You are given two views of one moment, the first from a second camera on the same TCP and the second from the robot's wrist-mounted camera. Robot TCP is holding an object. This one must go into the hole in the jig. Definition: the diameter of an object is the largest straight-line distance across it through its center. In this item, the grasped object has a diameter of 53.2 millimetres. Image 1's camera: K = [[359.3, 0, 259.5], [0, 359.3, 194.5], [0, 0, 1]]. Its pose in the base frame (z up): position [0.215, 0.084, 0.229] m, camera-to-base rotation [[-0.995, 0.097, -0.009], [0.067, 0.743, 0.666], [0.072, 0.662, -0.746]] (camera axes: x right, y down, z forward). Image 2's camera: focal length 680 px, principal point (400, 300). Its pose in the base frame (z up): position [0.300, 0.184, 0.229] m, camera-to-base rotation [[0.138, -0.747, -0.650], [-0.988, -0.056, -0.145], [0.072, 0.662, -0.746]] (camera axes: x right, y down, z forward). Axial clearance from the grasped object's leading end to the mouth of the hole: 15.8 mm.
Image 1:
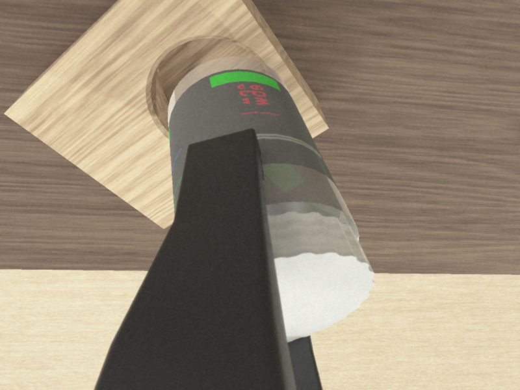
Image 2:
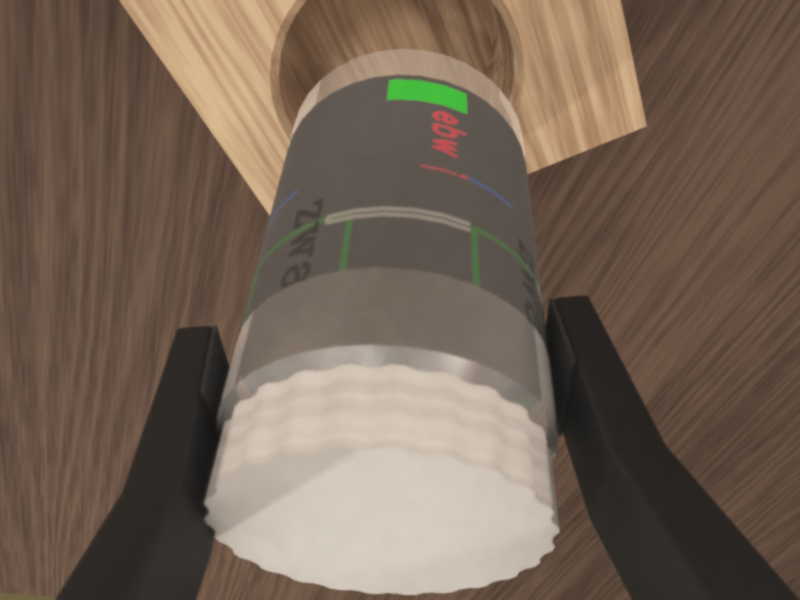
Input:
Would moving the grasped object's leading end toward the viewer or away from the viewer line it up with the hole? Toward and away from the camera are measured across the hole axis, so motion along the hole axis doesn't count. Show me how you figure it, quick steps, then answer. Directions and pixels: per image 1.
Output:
Image 1: leading end at (230, 113), hole at (212, 102)
Image 2: leading end at (407, 151), hole at (398, 87)
Let g be the gap along the axis, d the offset away from image 1's camera, and s the offset to the right in image 1
s ≈ 7.9 mm
In image 1 it looks 3.8 mm out along the axis: 0.46 g + 0.89 d - 0.04 s = 3.8
In image 2 it looks 14.4 mm out along the axis: 0.42 g - 0.39 d + 0.82 s = 14.4
Solving: g = 15.6 mm, d = -3.5 mm
Final answer: away

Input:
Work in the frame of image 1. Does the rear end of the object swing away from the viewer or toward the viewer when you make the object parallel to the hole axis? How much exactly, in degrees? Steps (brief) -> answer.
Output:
Leading end at (230, 113)
50 mm back along its center line: (252, 195)
If it were straight, that would be at (231, 187)
The difference has a component of 9.1 px away from the viewer
At about 2.24 px/mm, that's 9.1 / 2.24 = 4.1 mm
Its rear end leans asin(4.1 / 50) = 5° that way, so its leading end points toward the viewer
Final answer: 5 degrees toward

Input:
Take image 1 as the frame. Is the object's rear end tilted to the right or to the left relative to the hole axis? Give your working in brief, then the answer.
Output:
Leading end at (230, 113)
50 mm back along its center line: (252, 195)
If it were straight, that would be at (231, 187)
The difference has a component of 21.9 px to the right
At about 2.95 px/mm, that's 21.9 / 2.95 = 7.4 mm
Its rear end leans asin(7.4 / 50) = 9° that way, so its leading end points to the left
Final answer: right
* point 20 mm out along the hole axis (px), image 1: (211, 124)
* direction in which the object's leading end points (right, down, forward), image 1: [-0.21, -0.72, 0.67]
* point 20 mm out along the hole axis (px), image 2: (404, 126)
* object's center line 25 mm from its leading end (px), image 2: (402, 223)
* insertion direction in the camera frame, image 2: [-0.07, -0.66, 0.75]
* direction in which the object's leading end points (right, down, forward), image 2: [0.05, -0.75, 0.66]
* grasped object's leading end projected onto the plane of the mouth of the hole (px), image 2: (402, 120)
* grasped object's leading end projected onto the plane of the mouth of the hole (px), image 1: (230, 96)

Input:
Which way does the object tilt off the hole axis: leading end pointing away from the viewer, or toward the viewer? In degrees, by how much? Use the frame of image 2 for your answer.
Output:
6 degrees toward

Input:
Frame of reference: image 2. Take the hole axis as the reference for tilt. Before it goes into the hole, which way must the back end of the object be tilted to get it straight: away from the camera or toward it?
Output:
The back end must be tilted 6° toward the camera.

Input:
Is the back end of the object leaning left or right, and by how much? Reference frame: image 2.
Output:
Left, 8°
